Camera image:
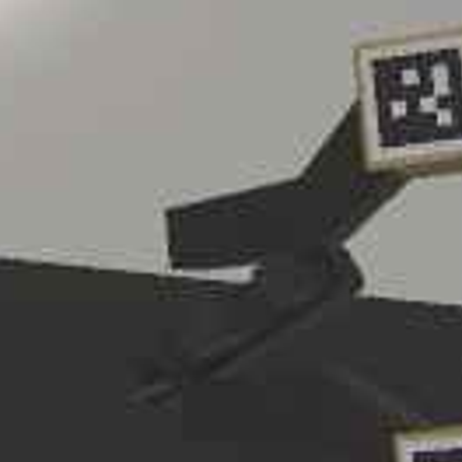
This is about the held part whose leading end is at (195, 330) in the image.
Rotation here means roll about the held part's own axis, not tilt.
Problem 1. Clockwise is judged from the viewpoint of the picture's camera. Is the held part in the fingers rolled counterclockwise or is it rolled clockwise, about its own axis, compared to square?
counterclockwise
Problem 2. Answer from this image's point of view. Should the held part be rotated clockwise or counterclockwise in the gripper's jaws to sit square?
clockwise
